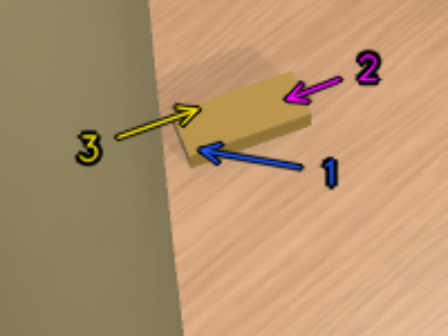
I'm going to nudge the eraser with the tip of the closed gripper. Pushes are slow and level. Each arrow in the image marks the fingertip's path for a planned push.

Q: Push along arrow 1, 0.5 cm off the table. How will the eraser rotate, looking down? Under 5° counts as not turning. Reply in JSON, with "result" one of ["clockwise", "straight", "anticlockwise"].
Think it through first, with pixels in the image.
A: The push goes from [300, 167] to [201, 150].
In the image, it goes mostly left.
The center of mass is at [241, 119].
The push's line passes below the center of mass.
Pushing left, below the center of mass, turns it clockwise.
Answer: {"result": "clockwise"}
